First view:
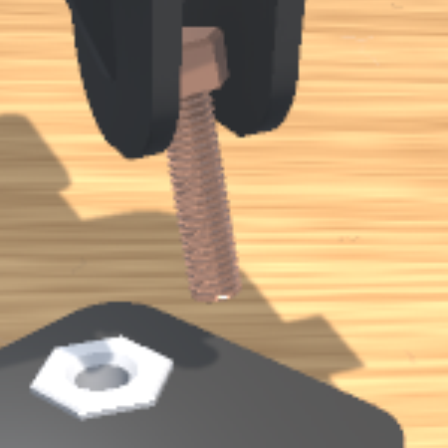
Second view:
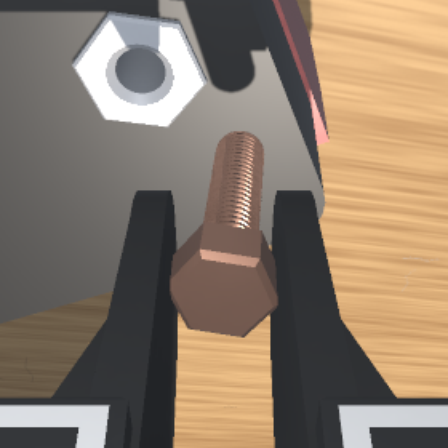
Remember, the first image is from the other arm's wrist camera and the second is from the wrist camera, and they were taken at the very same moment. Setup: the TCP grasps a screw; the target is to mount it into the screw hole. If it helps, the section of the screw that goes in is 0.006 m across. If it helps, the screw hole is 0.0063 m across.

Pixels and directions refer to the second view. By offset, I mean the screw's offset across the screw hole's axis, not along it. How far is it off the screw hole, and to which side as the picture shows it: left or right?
12.7 mm to the right
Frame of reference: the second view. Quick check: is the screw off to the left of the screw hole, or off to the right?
It's off to the right.
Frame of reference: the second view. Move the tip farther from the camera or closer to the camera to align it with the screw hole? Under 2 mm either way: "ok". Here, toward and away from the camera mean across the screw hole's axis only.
closer
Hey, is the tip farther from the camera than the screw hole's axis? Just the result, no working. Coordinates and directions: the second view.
yes
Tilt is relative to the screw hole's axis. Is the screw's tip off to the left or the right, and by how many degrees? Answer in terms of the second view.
The right, 5°
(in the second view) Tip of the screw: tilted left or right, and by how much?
Right by 5°
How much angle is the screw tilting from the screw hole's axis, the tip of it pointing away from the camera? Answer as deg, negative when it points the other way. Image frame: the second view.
8
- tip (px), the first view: (216, 292)
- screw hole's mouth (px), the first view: (101, 370)
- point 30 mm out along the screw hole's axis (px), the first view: (83, 123)
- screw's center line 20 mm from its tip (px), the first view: (187, 118)
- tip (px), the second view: (240, 152)
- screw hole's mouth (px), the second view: (139, 75)
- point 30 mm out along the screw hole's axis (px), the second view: (116, 236)
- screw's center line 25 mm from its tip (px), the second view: (225, 274)
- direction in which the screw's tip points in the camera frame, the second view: [0.07, -0.60, 0.79]
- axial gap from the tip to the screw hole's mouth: 9.3 mm
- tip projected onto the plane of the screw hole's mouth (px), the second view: (239, 109)
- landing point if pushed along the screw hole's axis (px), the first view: (218, 364)
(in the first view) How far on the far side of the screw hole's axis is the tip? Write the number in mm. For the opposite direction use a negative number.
0.1
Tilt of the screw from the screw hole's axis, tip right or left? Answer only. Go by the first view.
right
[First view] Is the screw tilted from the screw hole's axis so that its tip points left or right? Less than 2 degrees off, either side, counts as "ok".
right
